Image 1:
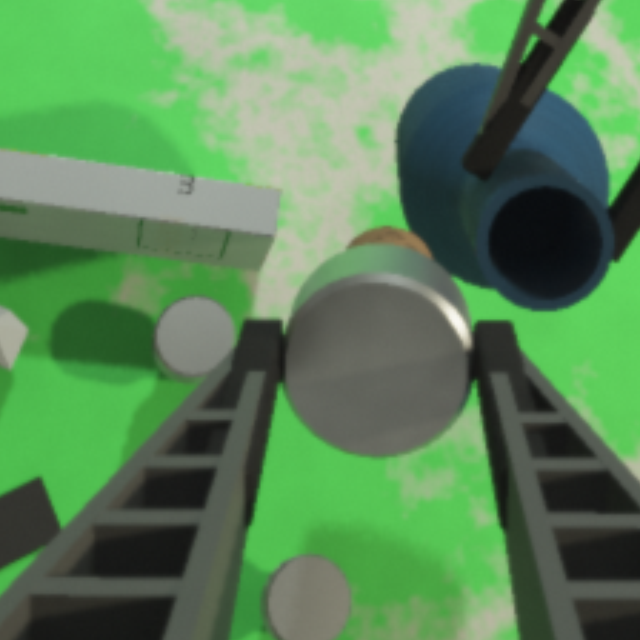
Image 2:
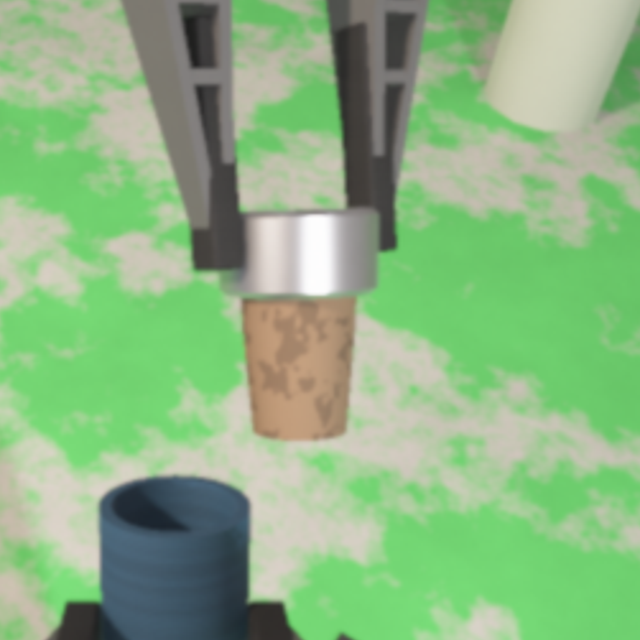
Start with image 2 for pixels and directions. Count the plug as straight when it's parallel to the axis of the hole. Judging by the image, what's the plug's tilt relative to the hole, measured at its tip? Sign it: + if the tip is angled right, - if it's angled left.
2°
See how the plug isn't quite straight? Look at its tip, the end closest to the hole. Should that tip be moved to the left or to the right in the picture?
Left
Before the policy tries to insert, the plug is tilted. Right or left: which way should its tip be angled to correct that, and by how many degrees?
Left, 2 degrees
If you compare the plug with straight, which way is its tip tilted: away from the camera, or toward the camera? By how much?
Toward the camera, 7 degrees
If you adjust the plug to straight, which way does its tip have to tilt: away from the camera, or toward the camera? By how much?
Away from the camera, 7 degrees
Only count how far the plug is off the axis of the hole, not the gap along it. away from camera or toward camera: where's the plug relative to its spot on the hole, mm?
away from camera, 18.4 mm
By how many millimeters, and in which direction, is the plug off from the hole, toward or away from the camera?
18.4 mm away from the camera
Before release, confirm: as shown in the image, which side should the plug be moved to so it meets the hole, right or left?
Left
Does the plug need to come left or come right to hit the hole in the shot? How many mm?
Left, 19.5 mm
